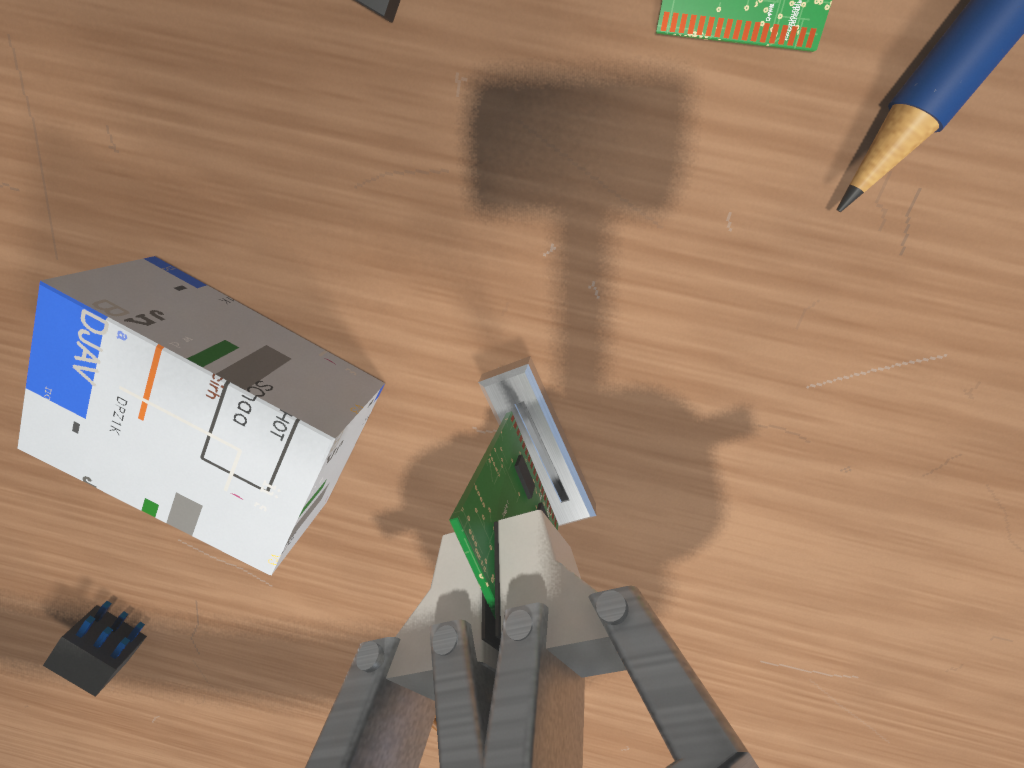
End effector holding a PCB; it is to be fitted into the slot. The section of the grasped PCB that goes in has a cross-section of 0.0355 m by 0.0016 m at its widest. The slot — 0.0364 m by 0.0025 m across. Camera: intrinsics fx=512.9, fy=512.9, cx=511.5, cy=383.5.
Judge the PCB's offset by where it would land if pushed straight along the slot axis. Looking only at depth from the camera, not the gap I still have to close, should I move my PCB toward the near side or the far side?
Toward the far side.
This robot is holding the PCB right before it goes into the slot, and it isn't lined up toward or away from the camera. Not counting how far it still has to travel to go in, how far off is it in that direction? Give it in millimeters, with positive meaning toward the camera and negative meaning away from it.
+3.8 mm
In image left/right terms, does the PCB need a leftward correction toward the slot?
No
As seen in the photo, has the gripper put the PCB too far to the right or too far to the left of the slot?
It has put it too far to the left.
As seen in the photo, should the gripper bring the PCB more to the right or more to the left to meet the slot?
It should bring it more to the right.
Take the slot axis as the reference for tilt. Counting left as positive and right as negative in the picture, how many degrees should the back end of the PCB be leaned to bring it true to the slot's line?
-3.1°
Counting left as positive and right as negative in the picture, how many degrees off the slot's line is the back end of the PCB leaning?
3.1°
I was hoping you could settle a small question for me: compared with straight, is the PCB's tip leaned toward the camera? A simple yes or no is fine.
No
